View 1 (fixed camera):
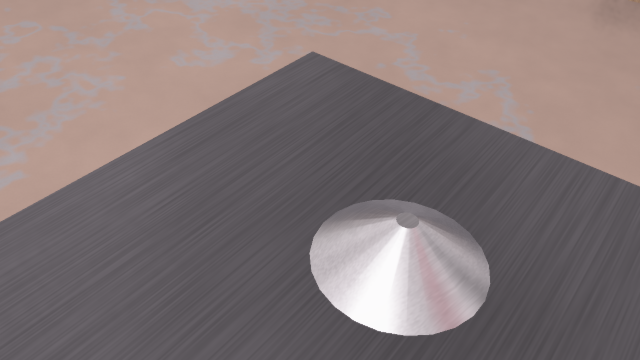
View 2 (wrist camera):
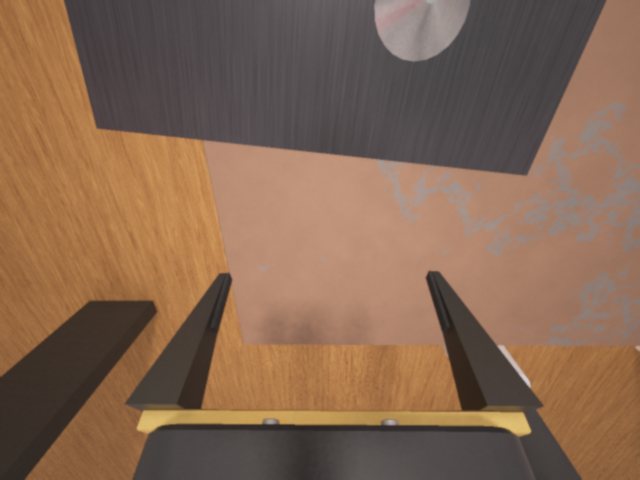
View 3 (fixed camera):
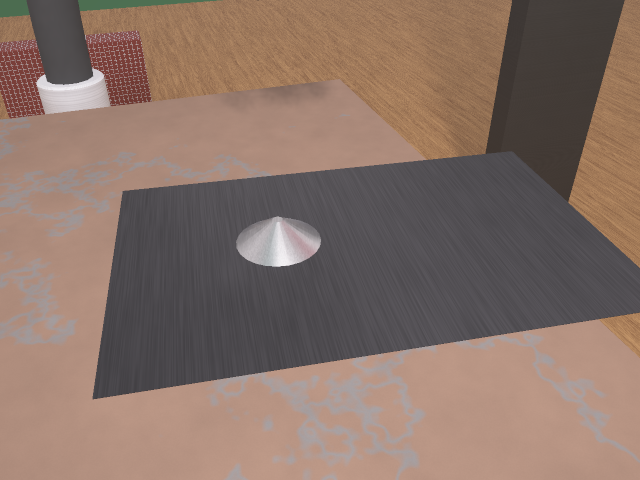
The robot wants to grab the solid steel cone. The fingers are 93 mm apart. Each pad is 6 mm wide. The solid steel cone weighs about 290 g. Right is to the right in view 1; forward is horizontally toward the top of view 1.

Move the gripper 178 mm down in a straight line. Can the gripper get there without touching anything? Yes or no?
No
